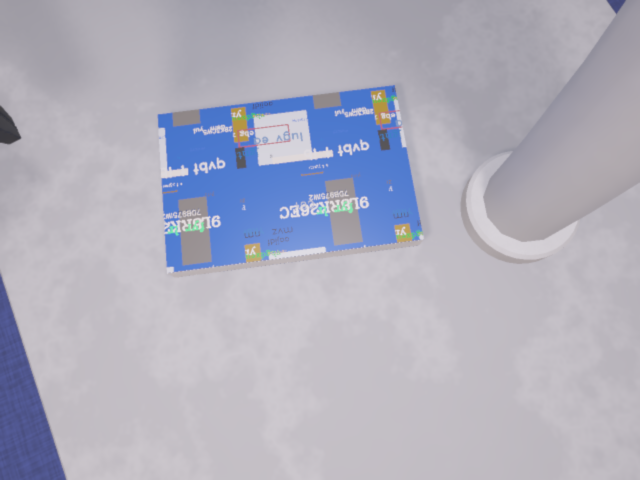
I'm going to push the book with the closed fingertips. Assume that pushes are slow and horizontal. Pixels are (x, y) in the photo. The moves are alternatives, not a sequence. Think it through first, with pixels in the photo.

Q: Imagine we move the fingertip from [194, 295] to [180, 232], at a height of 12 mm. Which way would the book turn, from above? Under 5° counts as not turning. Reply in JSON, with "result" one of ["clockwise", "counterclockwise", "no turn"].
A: Center of mass: [287, 179]
Looking along the push, its line passes 92 mm left of the center of mass.
Pushing on the left turns it clockwise.
Answer: {"result": "clockwise"}

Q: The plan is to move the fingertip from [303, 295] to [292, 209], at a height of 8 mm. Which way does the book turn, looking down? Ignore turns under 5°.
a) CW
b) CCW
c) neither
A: Center of mass: [287, 179]
Looking along the push, its line passes 1 mm right of the center of mass.
That leaves almost no lever to turn it.
Answer: c

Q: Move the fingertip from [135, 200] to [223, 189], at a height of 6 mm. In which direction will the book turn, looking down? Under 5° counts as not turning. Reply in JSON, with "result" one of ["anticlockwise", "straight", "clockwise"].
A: Center of mass: [287, 179]
The line of the push goes through the center of mass.
That leaves almost no lever to turn it.
Answer: {"result": "straight"}
